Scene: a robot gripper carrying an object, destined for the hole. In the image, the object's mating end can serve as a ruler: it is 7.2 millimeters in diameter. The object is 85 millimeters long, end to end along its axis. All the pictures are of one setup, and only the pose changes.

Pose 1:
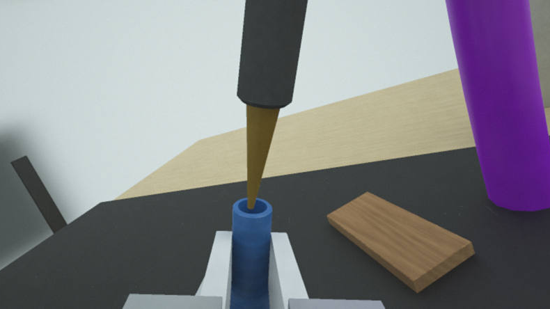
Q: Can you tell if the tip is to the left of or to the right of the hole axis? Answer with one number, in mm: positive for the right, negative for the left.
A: 0
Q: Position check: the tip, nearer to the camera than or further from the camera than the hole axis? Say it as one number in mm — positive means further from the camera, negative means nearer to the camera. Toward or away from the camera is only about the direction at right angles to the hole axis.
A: -15
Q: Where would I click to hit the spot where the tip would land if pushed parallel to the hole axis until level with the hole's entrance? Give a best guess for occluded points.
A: (249, 238)

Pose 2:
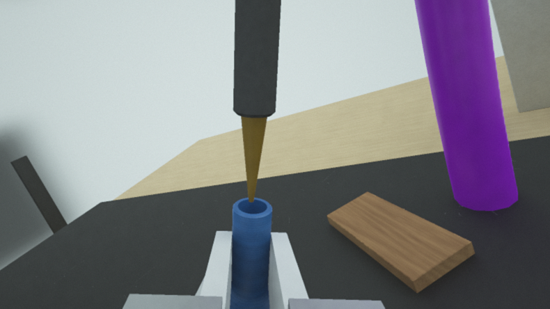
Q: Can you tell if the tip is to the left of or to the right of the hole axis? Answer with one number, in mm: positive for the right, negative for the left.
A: 0
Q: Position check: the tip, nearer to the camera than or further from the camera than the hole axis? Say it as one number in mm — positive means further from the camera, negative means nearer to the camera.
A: 0
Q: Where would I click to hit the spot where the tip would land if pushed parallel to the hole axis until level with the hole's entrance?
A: (250, 206)

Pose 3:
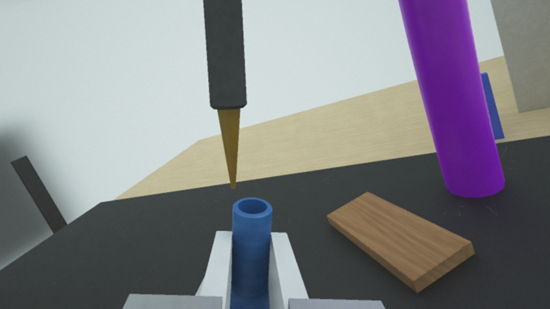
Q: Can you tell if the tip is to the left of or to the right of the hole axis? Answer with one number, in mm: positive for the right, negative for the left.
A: -6
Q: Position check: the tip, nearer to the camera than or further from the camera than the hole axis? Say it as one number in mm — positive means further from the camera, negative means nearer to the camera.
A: 9
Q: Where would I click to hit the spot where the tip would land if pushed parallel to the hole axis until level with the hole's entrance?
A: (233, 191)

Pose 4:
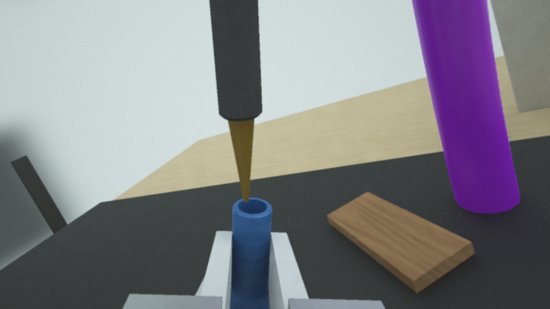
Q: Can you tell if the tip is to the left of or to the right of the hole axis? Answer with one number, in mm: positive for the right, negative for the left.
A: -2
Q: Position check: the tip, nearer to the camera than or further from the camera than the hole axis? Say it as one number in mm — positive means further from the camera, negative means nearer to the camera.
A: 0
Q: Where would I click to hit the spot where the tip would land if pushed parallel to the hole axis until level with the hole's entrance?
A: (246, 206)

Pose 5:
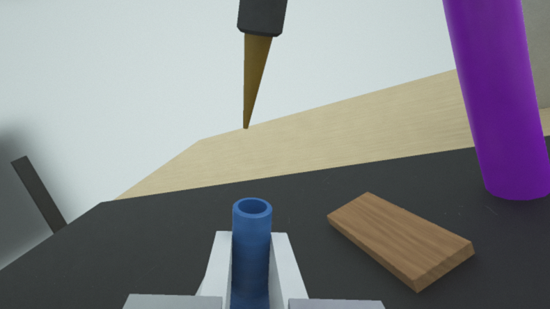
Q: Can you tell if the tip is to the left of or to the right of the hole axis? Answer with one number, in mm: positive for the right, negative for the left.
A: -3
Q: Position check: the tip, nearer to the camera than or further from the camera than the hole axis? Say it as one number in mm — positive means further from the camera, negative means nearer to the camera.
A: 2
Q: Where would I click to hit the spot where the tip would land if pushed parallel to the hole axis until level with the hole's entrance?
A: (243, 202)

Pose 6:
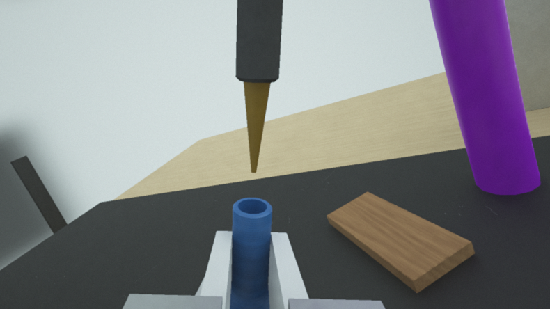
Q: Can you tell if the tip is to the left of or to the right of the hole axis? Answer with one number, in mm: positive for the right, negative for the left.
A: 0
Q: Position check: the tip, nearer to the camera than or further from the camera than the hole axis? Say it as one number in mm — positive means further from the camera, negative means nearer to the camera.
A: 0
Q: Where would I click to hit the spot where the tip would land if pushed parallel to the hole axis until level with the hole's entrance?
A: (252, 206)

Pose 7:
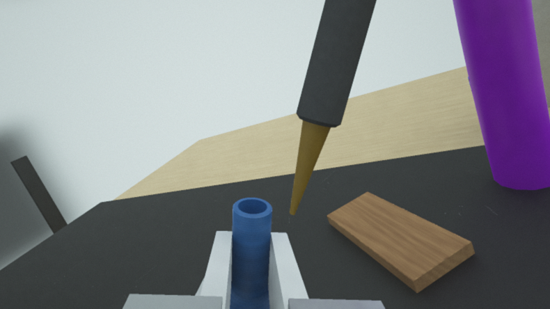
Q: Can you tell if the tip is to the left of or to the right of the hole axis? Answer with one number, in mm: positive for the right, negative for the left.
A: 11
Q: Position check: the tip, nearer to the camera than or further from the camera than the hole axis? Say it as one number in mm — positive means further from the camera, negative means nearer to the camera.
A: -5
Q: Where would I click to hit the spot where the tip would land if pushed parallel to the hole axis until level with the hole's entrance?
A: (291, 218)

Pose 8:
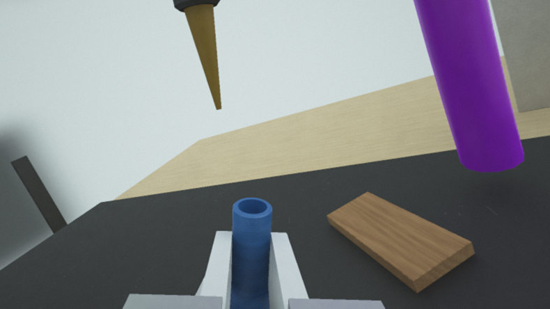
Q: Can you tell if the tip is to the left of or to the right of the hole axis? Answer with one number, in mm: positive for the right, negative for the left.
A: -10
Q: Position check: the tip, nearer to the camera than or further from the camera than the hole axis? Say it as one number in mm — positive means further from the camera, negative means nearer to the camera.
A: -2
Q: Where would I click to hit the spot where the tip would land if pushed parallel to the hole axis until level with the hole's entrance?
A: (218, 208)
